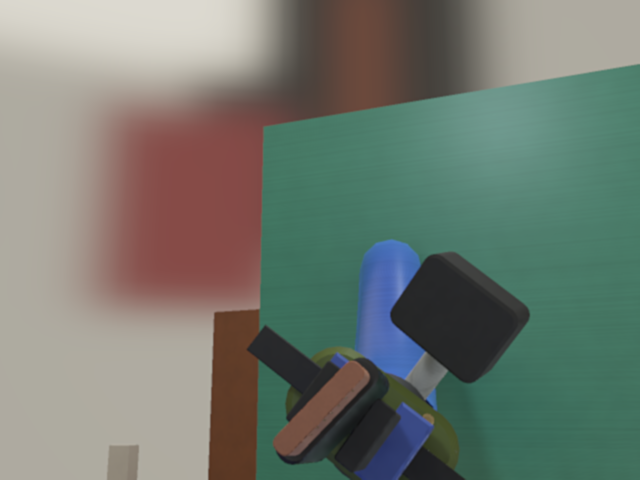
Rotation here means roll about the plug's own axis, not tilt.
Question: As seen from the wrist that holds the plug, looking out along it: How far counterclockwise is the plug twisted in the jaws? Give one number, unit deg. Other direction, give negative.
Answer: 8
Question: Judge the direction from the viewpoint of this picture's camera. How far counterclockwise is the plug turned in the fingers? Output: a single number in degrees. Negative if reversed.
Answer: -8
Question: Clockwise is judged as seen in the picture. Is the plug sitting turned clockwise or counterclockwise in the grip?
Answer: Clockwise
